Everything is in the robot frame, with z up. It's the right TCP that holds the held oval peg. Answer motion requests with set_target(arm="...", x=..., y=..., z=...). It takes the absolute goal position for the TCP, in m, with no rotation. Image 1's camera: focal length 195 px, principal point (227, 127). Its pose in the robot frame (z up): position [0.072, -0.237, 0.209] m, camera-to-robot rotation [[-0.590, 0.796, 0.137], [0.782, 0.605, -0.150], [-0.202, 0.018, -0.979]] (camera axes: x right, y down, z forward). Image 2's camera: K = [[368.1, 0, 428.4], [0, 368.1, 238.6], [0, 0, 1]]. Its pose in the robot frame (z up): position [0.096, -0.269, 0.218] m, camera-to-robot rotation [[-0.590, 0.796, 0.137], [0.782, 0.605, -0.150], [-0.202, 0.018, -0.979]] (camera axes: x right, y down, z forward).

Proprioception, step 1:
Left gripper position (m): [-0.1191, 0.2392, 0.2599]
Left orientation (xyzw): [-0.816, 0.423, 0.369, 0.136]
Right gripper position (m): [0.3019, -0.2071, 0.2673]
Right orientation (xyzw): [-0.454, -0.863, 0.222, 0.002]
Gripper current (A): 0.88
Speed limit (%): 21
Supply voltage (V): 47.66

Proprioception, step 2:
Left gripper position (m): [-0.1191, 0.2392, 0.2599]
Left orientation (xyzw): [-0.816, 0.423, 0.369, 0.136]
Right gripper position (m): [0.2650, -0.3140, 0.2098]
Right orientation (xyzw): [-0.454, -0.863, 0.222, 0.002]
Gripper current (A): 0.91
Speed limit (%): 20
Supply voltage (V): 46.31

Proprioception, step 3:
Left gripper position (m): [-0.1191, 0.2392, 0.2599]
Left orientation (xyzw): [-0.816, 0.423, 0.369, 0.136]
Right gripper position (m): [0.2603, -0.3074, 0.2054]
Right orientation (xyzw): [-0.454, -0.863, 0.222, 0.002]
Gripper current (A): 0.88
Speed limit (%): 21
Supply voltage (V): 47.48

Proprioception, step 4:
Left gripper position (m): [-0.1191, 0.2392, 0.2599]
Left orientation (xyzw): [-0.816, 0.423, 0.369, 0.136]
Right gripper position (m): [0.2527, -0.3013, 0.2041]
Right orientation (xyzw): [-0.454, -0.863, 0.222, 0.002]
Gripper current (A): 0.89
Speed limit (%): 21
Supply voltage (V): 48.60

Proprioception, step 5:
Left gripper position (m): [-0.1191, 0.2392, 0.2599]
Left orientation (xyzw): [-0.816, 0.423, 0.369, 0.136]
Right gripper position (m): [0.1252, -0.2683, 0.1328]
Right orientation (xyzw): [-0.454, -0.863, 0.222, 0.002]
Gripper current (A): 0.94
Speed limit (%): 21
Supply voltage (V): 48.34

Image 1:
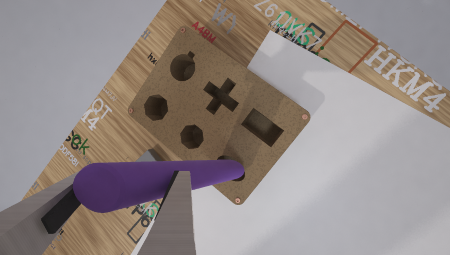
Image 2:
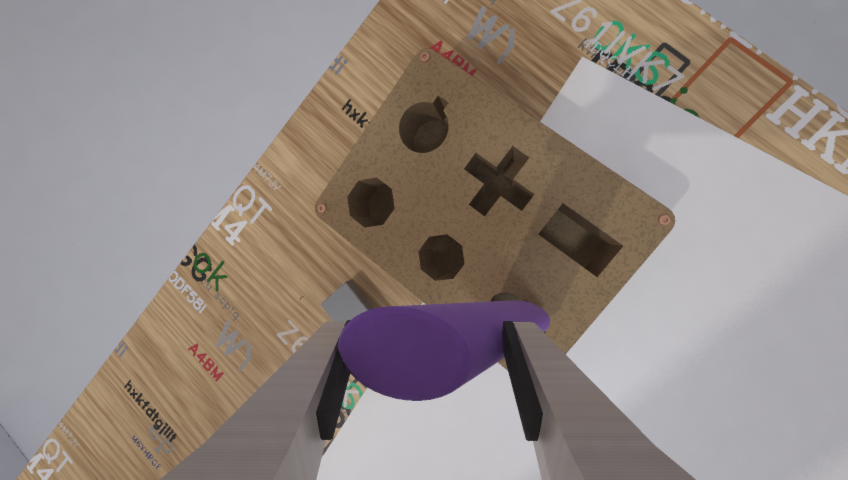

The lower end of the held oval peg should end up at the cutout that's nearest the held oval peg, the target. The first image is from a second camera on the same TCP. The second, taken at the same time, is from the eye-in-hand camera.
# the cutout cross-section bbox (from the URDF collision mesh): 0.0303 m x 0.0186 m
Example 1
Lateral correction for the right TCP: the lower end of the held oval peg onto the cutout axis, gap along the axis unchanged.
set_target(arm="right", x=0.1260, y=-0.2682, z=0.1328)
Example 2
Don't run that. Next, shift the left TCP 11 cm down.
set_target(arm="left", x=-0.1191, y=0.2392, z=0.1499)
